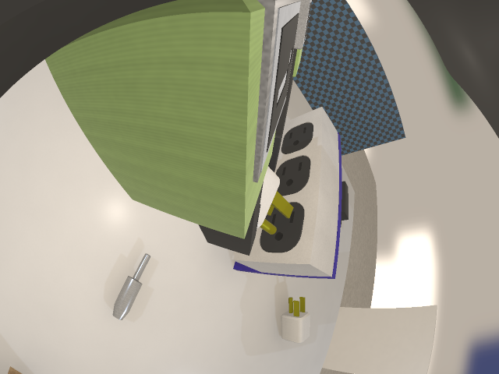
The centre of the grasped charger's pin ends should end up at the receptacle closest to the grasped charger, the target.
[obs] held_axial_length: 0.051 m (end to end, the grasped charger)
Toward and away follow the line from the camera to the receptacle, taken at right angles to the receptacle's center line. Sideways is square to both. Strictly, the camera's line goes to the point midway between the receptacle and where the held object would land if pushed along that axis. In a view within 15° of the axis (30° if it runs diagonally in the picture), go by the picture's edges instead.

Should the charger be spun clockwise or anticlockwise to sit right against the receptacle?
anticlockwise

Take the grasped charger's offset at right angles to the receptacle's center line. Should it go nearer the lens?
No

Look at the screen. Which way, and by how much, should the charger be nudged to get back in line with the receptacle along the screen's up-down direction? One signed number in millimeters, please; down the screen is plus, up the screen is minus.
+1.4 mm
